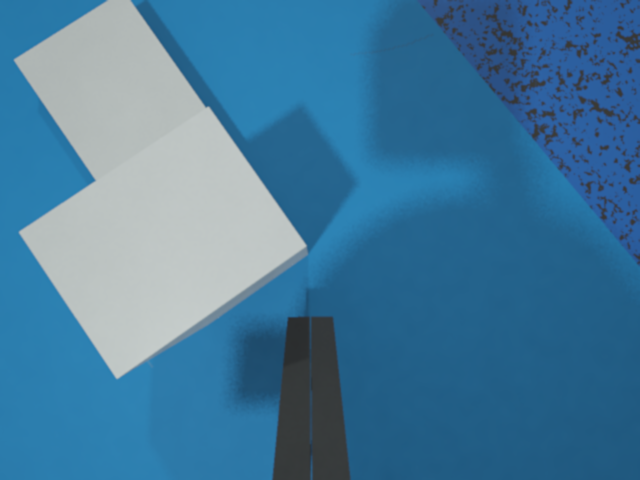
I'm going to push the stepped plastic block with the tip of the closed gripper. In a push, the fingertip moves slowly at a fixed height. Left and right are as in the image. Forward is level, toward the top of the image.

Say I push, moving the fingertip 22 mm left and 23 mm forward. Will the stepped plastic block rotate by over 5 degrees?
No
